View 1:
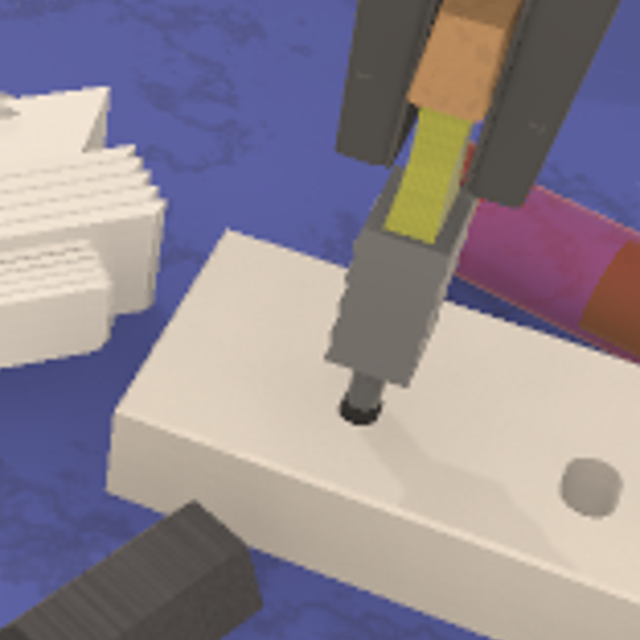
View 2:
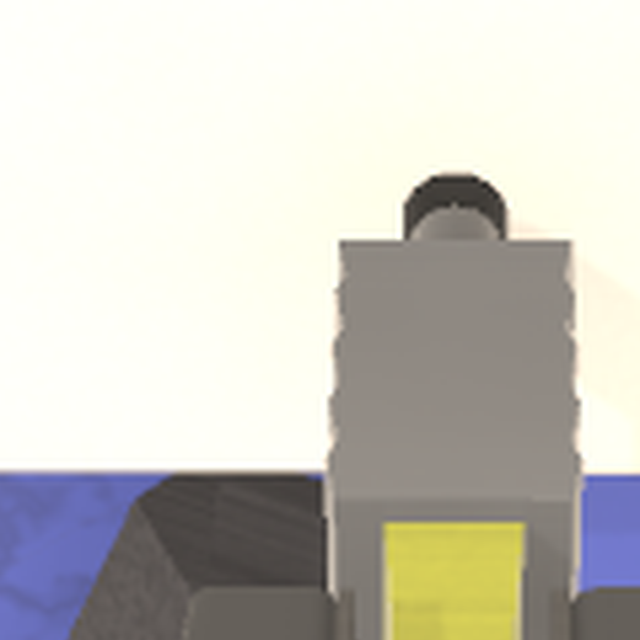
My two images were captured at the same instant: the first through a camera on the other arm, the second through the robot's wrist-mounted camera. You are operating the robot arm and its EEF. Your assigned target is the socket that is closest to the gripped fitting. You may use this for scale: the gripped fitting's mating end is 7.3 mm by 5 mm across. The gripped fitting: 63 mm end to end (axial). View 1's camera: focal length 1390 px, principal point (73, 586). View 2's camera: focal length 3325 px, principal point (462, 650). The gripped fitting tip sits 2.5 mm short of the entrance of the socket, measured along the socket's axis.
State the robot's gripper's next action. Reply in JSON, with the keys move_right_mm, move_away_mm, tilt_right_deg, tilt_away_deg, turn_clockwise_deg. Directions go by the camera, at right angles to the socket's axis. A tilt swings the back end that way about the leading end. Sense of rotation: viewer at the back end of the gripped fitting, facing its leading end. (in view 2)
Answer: {"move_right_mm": 0.0, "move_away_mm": 0.0, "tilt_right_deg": 0, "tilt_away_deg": 0, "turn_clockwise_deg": 0}
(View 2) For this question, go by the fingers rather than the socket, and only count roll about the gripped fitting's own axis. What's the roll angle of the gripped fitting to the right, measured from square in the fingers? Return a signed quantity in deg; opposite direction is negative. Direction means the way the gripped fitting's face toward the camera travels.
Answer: 0
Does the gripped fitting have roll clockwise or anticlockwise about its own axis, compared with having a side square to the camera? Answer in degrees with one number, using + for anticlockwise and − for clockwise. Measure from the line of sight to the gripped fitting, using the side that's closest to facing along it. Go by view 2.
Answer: 0
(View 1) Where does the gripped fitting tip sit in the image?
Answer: (364, 393)
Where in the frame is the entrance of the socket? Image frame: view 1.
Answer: (360, 406)
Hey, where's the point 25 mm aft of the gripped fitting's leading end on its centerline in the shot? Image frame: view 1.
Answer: (406, 258)
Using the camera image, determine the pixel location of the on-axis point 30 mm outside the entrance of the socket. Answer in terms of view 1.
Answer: (410, 243)
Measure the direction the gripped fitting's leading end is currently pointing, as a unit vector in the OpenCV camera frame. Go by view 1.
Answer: [-0.05, 0.60, 0.80]
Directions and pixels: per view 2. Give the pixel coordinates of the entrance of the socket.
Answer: (455, 235)
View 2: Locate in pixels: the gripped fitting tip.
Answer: (455, 259)
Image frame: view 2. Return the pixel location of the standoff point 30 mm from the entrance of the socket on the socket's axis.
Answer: (453, 552)
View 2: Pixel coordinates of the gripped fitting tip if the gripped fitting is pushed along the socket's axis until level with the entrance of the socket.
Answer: (455, 235)
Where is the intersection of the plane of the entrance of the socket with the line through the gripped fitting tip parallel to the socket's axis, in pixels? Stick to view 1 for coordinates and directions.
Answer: (360, 406)
